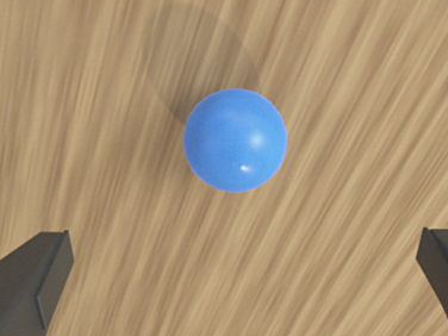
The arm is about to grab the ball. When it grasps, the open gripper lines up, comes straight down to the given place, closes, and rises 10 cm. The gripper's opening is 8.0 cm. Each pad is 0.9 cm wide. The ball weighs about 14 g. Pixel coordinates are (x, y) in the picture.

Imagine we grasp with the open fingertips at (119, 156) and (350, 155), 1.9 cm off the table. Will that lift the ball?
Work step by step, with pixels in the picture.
Way in: clear.
The fingers overlap it by 1.6 cm from their tips.
Width at the pads: 3.4 cm
Once gripped, the pads press on it about 10° from head-on.
Weight: about 14 g
Center of mass: (234, 140), 0.5 cm horizontally from the middle of where it's gripped
The pads can hold that.
Answer: Yes.
